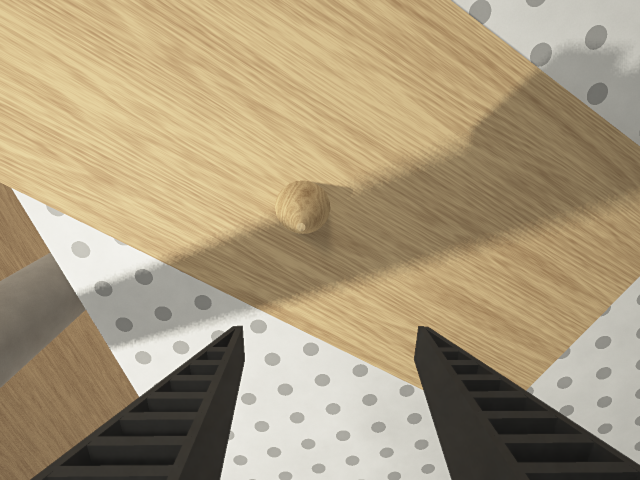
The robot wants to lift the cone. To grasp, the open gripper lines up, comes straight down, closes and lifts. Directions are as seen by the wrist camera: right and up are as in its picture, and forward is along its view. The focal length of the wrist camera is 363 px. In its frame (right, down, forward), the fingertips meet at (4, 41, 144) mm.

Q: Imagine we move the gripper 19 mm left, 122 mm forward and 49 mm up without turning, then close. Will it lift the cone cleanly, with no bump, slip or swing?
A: Yes.

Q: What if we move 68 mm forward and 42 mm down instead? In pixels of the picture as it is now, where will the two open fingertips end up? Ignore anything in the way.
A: (268, 382) and (385, 382)

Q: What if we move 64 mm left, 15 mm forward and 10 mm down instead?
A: (104, 357) and (262, 357)

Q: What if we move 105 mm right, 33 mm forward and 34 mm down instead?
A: (475, 394) and (612, 393)

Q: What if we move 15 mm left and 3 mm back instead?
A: (203, 345) and (379, 345)
